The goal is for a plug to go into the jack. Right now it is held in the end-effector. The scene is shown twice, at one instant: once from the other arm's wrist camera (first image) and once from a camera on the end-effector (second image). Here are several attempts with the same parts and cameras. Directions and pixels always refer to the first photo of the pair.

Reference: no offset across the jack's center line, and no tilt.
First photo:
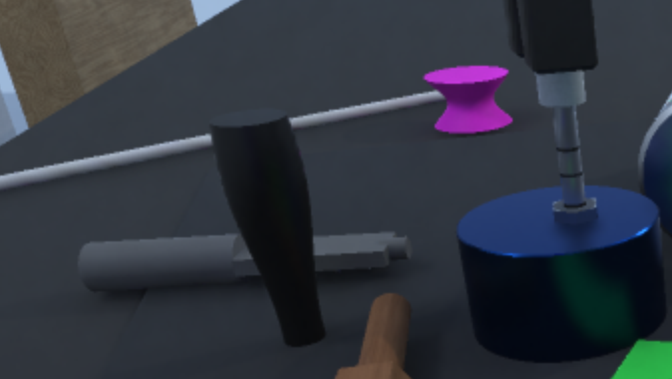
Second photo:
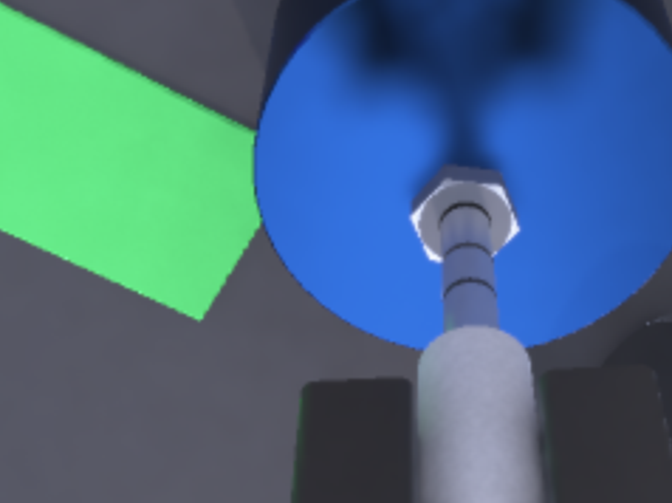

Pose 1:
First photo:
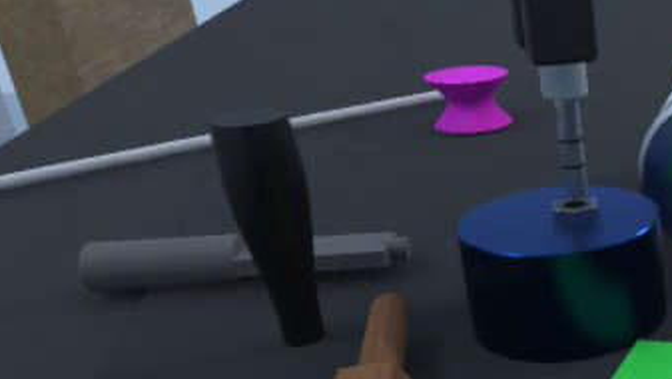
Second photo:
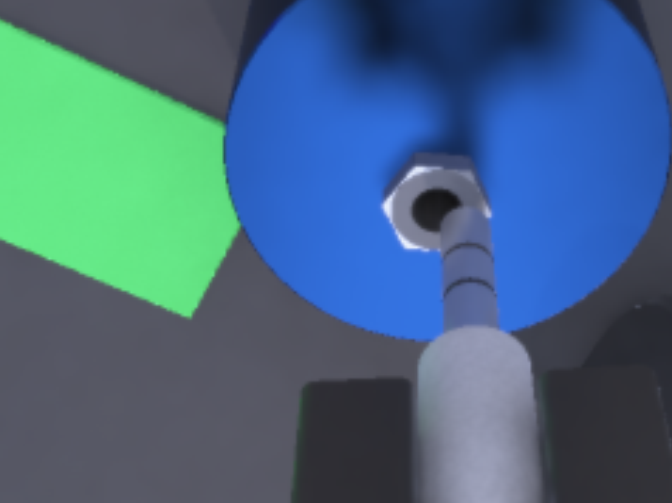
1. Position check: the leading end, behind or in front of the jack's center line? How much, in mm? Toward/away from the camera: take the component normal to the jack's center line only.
Behind, 3.6 mm
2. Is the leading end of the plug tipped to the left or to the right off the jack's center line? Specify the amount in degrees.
0°
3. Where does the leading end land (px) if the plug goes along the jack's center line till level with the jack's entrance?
(577, 200)
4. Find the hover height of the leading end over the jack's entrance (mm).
1.4 mm

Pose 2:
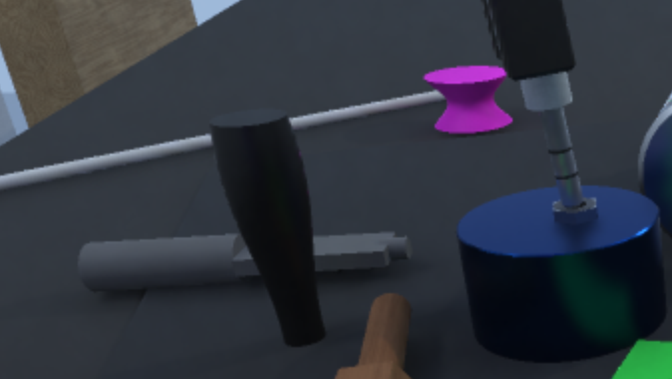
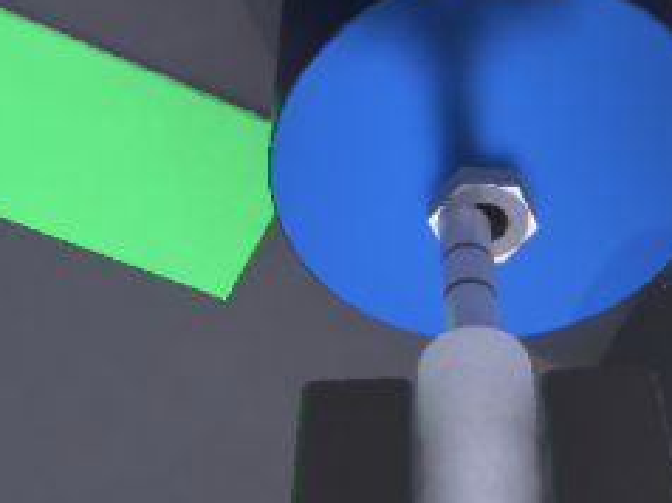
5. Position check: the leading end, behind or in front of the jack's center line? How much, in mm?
In front, 2.4 mm
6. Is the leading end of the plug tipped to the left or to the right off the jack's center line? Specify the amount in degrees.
Right, 6°
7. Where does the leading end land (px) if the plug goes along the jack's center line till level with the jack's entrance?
(573, 207)
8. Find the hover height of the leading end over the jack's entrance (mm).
0.8 mm

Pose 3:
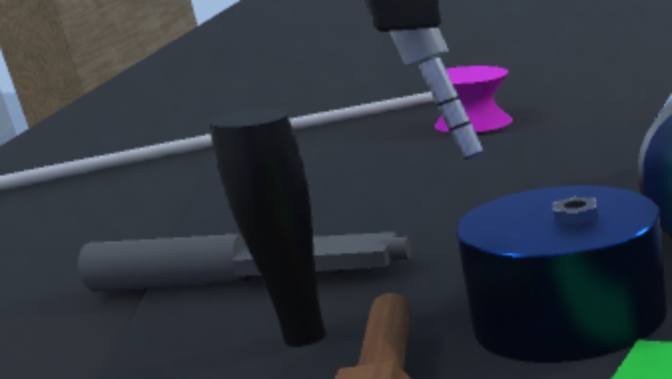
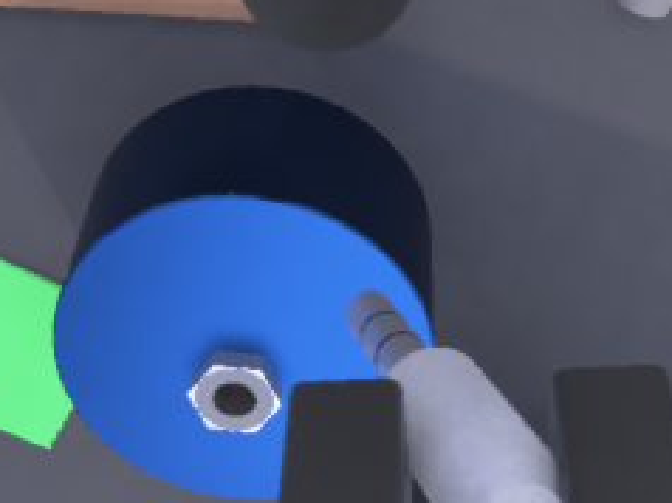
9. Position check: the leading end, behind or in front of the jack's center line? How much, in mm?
Behind, 18.5 mm
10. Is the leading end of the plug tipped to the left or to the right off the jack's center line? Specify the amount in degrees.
Right, 17°
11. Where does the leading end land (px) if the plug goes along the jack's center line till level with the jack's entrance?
(480, 193)
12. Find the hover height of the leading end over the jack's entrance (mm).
11.4 mm
